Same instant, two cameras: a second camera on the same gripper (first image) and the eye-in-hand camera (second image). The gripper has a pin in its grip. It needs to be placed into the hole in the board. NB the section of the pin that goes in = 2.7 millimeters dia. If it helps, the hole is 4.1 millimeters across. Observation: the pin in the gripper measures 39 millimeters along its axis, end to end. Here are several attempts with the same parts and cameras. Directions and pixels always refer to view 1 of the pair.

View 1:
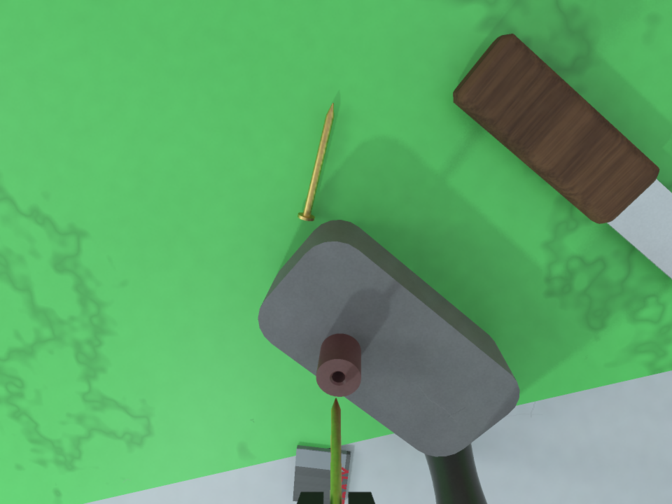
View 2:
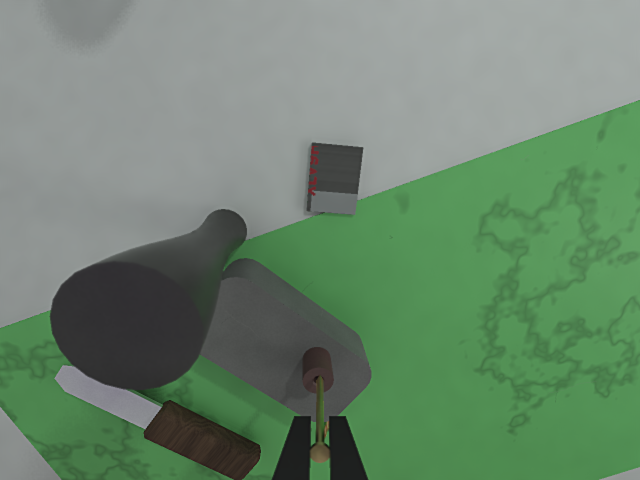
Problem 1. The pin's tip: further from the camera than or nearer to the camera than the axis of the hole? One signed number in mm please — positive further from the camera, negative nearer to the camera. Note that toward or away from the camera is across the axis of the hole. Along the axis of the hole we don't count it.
+5.2
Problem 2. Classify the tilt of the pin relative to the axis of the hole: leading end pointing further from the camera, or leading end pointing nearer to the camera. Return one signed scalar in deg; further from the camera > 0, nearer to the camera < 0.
-7.5
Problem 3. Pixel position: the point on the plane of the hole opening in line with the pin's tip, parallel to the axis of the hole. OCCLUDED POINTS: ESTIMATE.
(336, 392)
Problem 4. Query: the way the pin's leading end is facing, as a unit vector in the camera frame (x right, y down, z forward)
[0.00, -0.46, 0.89]

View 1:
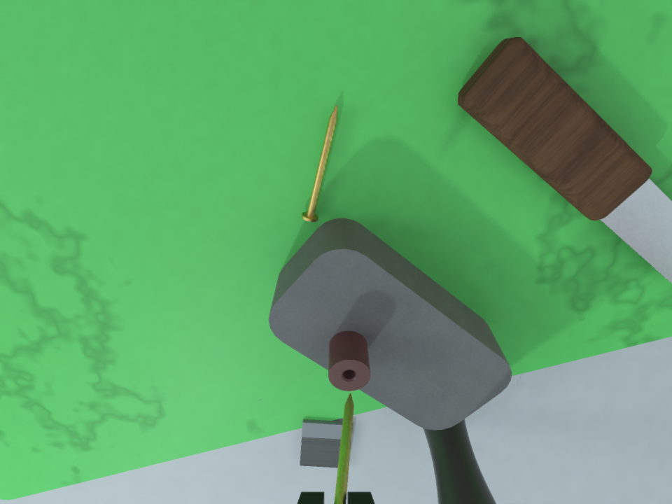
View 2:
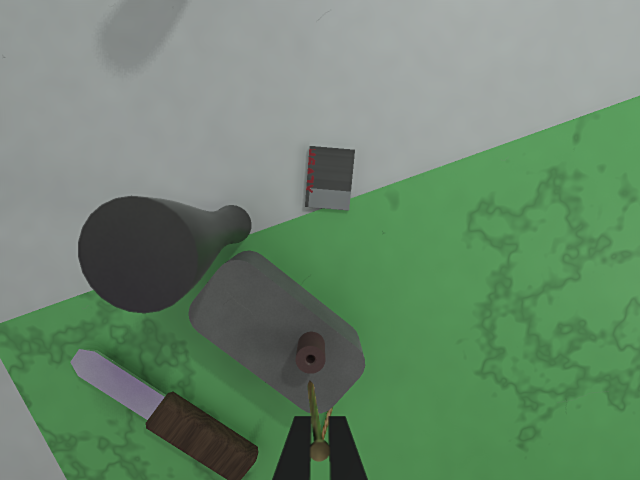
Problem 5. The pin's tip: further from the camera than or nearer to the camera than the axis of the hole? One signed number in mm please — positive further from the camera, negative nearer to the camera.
-3.2
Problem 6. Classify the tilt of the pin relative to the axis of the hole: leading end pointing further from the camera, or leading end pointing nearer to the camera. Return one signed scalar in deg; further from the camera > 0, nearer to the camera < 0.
-4.3
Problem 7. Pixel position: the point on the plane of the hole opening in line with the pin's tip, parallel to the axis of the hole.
(349, 368)
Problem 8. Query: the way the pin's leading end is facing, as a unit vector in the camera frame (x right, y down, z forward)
[0.11, -0.53, 0.84]
